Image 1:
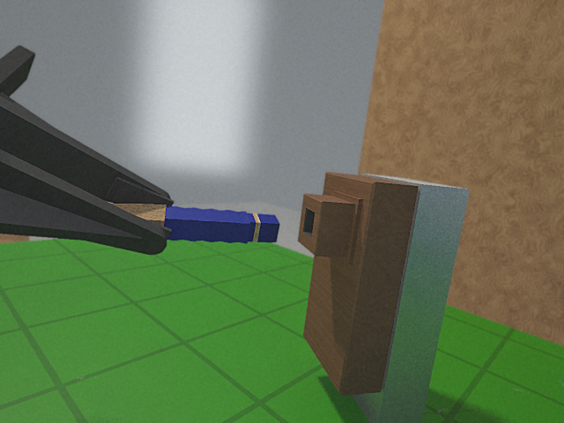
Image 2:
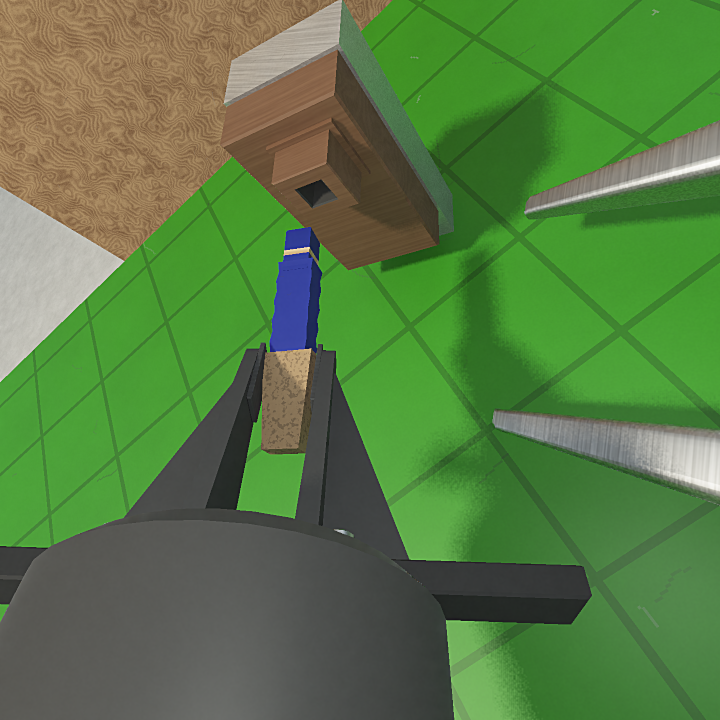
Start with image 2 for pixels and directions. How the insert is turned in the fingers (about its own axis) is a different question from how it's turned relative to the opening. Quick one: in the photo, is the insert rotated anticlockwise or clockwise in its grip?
It's rotated anticlockwise in its grip.
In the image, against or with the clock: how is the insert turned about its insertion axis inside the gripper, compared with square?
against the clock
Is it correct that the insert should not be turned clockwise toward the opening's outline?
Yes
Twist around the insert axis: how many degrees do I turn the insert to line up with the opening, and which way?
14°, counterclockwise
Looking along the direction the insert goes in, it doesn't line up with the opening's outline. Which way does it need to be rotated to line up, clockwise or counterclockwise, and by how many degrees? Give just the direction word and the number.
counterclockwise 14
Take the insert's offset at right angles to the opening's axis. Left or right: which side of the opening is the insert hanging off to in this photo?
left
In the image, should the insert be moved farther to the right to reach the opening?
Yes
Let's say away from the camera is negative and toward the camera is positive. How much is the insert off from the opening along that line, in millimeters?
-7.5 mm
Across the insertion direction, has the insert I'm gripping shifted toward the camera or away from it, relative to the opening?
It has shifted away from the camera.
